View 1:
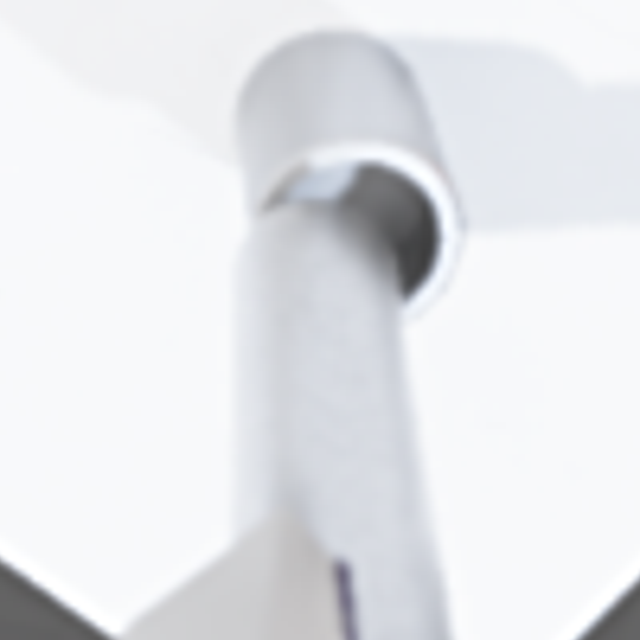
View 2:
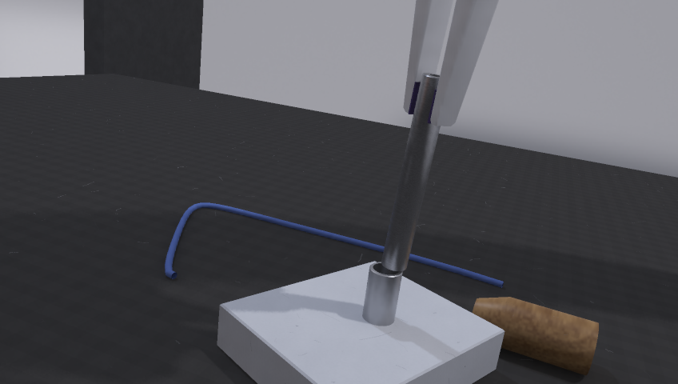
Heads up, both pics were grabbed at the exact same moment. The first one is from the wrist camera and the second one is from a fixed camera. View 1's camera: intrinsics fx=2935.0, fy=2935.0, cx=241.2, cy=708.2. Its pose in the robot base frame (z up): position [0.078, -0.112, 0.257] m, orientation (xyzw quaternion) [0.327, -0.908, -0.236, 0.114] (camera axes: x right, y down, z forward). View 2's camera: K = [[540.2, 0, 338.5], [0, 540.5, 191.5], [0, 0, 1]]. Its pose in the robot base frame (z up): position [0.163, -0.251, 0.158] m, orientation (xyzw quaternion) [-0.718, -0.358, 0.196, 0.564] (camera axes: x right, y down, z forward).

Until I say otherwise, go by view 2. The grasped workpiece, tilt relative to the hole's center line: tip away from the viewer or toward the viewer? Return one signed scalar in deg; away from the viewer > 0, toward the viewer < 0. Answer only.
4

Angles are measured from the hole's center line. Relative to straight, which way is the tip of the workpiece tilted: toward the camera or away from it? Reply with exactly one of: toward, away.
away

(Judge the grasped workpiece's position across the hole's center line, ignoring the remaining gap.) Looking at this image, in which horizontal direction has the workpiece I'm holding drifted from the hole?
To the right.

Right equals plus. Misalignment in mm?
3.4 mm

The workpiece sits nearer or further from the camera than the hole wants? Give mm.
Further, 2.4 mm.

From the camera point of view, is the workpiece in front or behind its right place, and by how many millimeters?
Behind, 2.4 mm

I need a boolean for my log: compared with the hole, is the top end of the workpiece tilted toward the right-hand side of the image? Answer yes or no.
yes

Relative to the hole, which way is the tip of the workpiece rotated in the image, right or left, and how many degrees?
Left, 3 degrees
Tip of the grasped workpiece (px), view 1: (313, 280)
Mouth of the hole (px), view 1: (357, 241)
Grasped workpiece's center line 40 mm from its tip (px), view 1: (329, 478)
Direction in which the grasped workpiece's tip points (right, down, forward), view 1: [0.00, -0.44, 0.90]
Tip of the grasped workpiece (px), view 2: (393, 264)
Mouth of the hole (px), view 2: (386, 268)
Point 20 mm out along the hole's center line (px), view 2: (392, 230)
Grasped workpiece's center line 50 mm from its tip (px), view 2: (415, 168)
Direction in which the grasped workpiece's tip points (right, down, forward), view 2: [-0.16, 0.92, 0.36]
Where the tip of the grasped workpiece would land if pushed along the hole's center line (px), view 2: (393, 268)
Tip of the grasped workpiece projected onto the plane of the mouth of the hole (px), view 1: (311, 271)

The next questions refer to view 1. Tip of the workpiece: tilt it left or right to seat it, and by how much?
Left by 2°

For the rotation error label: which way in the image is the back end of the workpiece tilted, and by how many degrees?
Left, 2°
